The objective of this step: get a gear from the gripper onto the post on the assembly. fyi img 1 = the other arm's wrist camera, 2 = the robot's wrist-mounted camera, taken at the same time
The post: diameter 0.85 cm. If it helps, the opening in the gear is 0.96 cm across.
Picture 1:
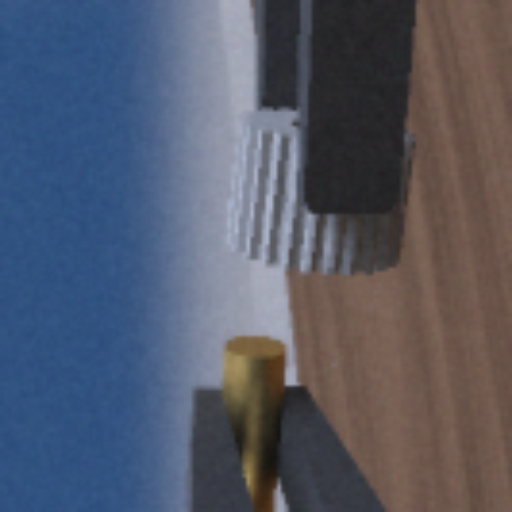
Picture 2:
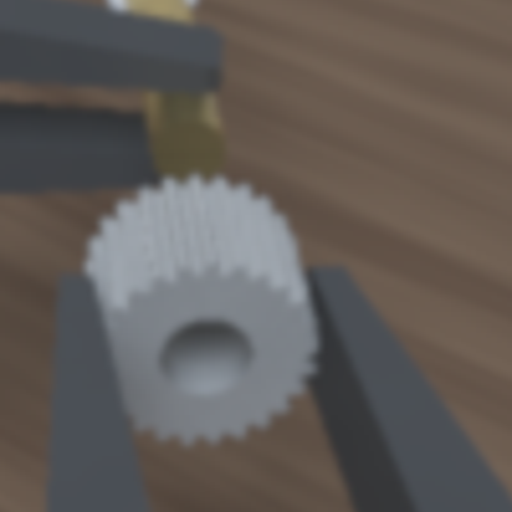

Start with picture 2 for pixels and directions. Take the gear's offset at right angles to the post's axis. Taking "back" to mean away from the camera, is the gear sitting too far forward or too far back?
too far back

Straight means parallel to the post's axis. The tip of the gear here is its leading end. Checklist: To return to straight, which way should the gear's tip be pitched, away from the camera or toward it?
The tip should be pitched 4° away from the camera.

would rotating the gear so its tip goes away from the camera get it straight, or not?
yes

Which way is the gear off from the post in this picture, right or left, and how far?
Left, 2 mm

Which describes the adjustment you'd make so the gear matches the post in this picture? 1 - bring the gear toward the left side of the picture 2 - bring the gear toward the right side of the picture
2

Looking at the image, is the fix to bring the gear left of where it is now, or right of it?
The fix is to bring it right.
